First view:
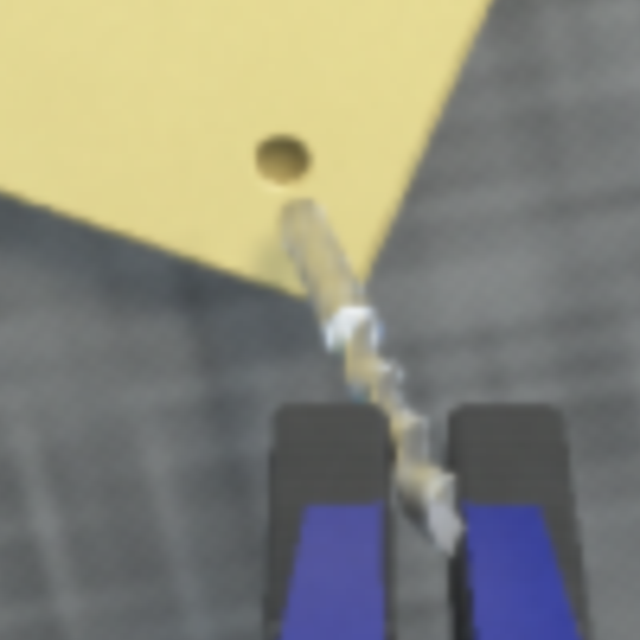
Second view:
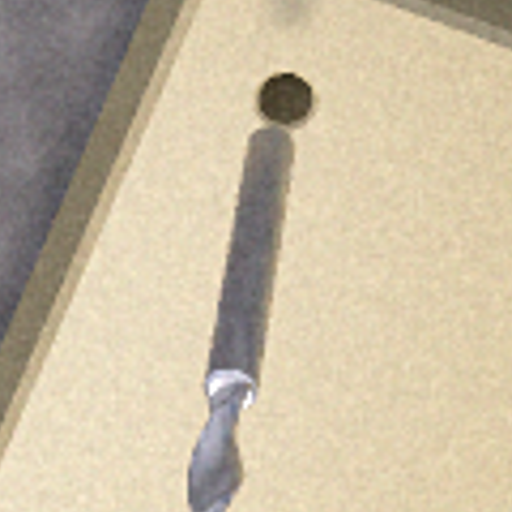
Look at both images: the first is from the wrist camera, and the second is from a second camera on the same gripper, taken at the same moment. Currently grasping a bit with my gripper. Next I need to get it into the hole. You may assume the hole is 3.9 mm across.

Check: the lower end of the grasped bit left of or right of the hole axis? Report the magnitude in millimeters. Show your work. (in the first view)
Leading end at (299, 219), hole at (281, 163)
Gap along the axis ≈ 7.1 mm
Pushed straight in, it lands at (301, 167)
Its miss has a component of 19.7 px right
Scale that way ≈ 14.09 px/mm
Offset = 19.7 / 14.09 = 1.4 mm
Final answer: 1.4 mm right
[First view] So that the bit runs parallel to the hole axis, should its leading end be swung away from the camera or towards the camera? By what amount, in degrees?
14° towards
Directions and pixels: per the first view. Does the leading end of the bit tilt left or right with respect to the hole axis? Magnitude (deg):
9° left
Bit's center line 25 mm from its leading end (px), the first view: (359, 344)
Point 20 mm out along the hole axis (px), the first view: (274, 319)
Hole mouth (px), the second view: (286, 101)
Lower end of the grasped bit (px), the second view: (272, 142)
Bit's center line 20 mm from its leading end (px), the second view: (236, 354)
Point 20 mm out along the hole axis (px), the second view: (305, 241)
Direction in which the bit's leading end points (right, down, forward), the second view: [0.17, -0.49, 0.86]
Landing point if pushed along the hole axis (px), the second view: (266, 96)
